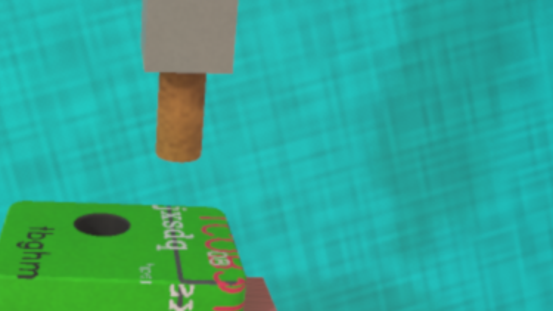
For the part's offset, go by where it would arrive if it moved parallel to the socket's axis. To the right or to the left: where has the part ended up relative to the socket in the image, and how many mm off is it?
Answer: To the right, 12.3 mm
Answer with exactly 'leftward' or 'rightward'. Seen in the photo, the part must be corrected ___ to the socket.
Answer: leftward
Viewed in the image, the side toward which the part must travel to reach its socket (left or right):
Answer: Left
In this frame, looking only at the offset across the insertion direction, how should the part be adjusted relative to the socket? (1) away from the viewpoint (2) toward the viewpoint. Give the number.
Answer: 2
